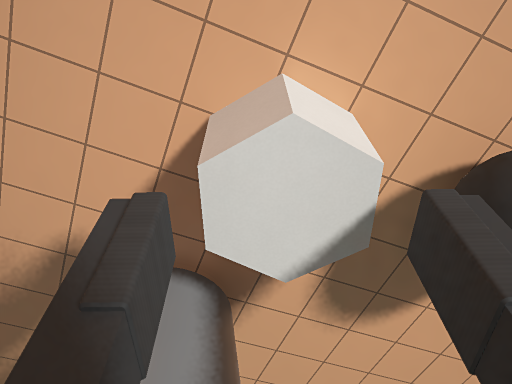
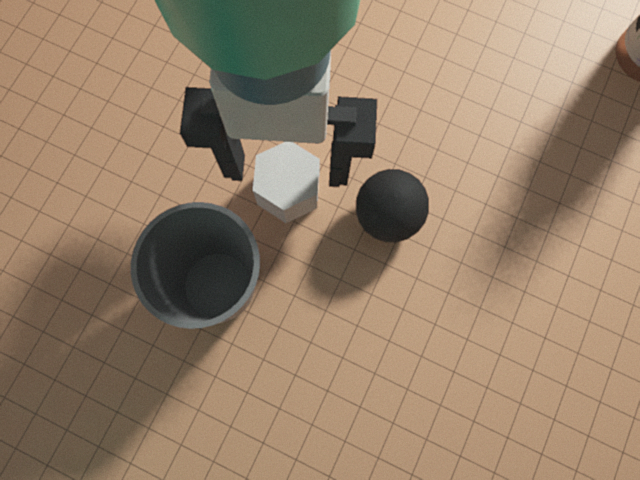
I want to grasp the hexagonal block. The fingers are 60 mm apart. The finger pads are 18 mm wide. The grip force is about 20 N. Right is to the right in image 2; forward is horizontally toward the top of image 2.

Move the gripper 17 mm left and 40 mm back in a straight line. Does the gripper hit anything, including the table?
Yes
